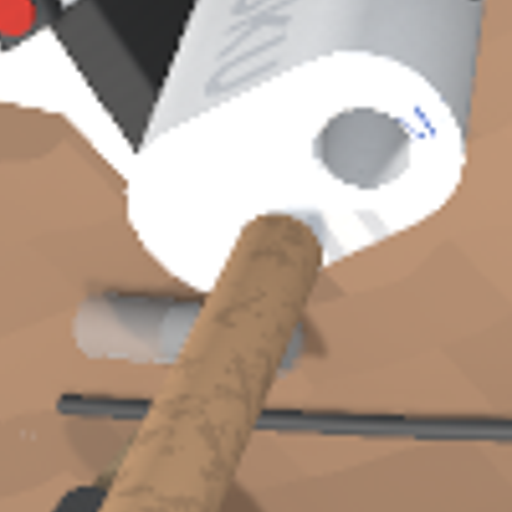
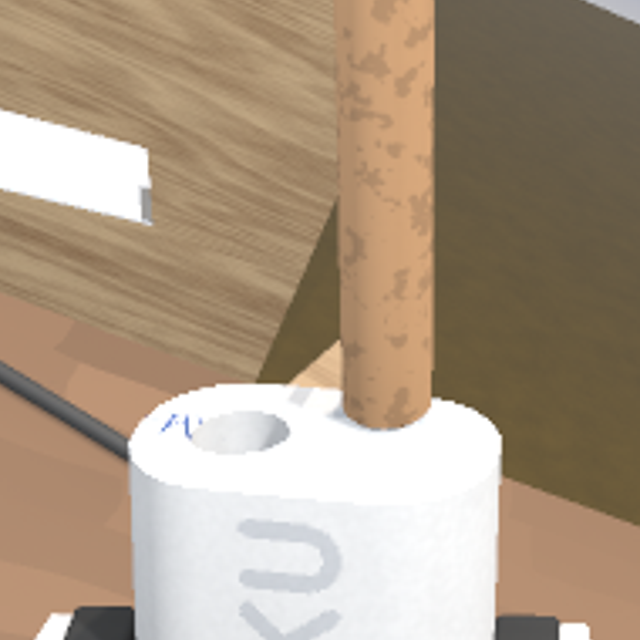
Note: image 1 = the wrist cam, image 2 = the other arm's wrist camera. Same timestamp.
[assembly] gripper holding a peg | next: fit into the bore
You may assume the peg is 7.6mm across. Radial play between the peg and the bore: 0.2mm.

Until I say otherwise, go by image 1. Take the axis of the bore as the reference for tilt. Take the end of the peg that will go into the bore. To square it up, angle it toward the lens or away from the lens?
Toward the lens
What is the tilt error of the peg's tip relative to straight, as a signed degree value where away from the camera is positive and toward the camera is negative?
+5°
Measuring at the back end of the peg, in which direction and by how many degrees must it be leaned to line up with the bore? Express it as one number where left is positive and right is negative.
-6°
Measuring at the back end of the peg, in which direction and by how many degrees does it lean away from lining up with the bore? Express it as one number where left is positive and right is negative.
+6°
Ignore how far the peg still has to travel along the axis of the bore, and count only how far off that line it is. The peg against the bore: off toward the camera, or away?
away
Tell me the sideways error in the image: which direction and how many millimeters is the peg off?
Left, 5 mm
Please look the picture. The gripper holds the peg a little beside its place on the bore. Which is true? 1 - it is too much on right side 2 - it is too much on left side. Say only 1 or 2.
2
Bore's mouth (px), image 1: [365, 152]
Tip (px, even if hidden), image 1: [280, 249]
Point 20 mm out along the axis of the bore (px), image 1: [334, 297]
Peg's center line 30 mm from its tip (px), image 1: [186, 453]
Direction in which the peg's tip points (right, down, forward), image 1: [0.15, -0.28, 0.95]
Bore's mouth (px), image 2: [240, 427]
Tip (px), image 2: [387, 407]
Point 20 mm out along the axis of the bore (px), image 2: [237, 200]
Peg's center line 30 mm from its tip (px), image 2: [384, 84]
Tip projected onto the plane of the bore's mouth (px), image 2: [387, 413]
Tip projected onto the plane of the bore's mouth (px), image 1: [281, 245]
